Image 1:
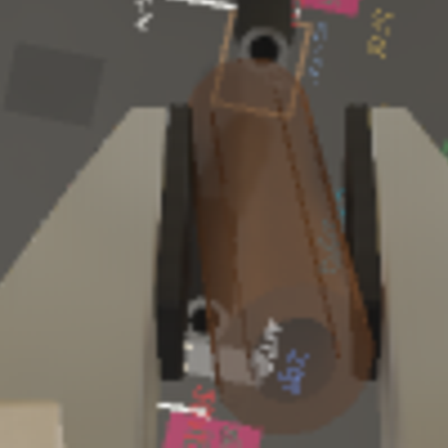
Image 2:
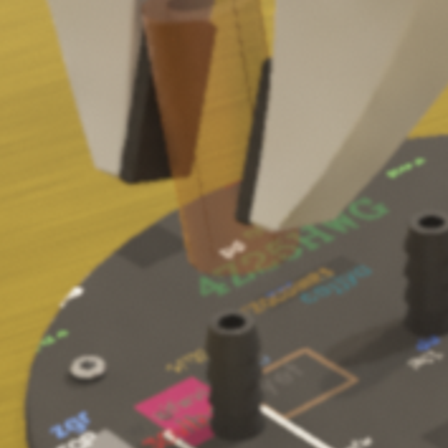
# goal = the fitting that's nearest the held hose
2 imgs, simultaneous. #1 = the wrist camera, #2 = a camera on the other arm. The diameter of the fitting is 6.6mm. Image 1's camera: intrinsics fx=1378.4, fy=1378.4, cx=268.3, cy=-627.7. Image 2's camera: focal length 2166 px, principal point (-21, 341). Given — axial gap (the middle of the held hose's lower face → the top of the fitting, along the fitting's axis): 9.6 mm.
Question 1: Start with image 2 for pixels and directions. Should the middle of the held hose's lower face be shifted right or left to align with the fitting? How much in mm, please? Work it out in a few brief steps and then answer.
Leading end at (244, 251), fitting at (231, 322)
Gap along the axis ≈ 9.6 mm
Pushed straight on, it lands at (248, 323)
Its miss has a component of 16.3 px right
Scale that way ≈ 8.88 px/mm
Offset = 16.3 / 8.88 = 1.8 mm
Answer: 1.8 mm left

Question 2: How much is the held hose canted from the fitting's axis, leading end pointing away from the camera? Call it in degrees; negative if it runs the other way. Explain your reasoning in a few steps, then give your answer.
If it were straight, the held hose would be seen about 59° from end-on
It's seen about 64° from end-on
Its back end leans 64 - 59 = 5° farther from the camera, so its leading end points closer to the camera
Answer: -5

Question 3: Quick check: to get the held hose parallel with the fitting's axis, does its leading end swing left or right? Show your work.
Leading end at (244, 251)
20 mm back along its center line: (214, 84)
If it were straight, that would be at (235, 89)
The difference has a component of 19.9 px left
At about 9.48 px/mm, that's 19.9 / 9.48 = 2.1 mm
Its back end leans asin(2.1 / 20) = 6° that way, so its leading end points right
Answer: Left
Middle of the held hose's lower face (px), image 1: (246, 115)
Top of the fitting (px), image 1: (263, 50)
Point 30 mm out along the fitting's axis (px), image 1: (262, 261)
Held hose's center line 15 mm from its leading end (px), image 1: (267, 223)
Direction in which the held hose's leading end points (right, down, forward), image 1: [-0.14, -0.10, 0.99]
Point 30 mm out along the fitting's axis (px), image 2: (217, 85)
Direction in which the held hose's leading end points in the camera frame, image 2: [0.21, 0.87, 0.45]
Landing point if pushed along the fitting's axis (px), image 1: (247, 58)
